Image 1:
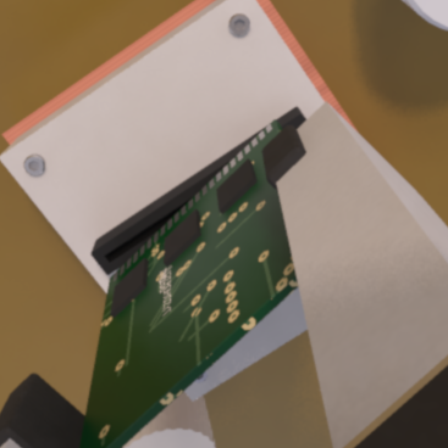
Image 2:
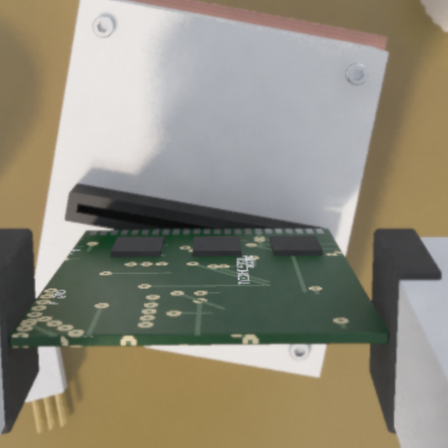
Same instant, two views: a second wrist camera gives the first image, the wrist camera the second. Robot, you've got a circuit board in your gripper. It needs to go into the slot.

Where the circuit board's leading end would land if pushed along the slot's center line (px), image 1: [193, 201]

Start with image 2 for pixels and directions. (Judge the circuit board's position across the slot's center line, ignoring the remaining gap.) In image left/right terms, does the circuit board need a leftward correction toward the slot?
Yes

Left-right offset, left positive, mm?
-2.2 mm

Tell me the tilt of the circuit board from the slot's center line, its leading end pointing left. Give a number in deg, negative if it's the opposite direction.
0.3

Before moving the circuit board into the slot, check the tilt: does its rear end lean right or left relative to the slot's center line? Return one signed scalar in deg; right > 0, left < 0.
0.3
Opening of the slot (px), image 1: [202, 196]

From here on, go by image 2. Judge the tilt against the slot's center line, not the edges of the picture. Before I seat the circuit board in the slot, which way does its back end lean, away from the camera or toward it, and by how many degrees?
Toward the camera, by 3.9 degrees.
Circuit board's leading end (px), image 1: [193, 202]
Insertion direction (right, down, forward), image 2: [-0.01, -0.12, 0.99]
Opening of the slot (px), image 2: [196, 229]
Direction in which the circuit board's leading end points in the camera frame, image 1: [-0.07, -0.27, 0.96]
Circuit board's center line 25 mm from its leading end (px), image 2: [205, 269]
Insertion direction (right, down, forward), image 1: [-0.03, -0.22, 0.98]
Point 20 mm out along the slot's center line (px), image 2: [192, 264]
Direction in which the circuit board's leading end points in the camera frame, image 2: [-0.02, -0.06, 1.00]

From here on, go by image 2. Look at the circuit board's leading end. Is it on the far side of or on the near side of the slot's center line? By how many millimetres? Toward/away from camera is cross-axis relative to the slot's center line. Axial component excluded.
Far side, 0.3 mm
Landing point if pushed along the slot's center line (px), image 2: [207, 232]
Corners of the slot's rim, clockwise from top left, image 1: [104, 255], [297, 127], [303, 135], [110, 262]
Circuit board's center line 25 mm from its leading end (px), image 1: [195, 259]

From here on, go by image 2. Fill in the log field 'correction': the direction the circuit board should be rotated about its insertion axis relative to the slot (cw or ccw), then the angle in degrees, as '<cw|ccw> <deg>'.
cw 10.7
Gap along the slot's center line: 0.5 mm
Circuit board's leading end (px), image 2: [207, 233]

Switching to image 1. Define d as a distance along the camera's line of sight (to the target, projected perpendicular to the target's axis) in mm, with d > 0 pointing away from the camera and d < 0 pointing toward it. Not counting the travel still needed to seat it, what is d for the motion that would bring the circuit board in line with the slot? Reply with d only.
-1.2

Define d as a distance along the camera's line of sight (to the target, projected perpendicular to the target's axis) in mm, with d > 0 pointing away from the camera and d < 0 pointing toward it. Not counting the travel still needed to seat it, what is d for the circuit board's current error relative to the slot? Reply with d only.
1.2

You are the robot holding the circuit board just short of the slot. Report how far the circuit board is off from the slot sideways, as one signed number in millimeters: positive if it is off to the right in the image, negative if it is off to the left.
-1.8 mm

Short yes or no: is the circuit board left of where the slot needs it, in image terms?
Yes

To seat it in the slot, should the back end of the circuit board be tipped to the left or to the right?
left

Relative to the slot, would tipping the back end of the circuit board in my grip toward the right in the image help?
No
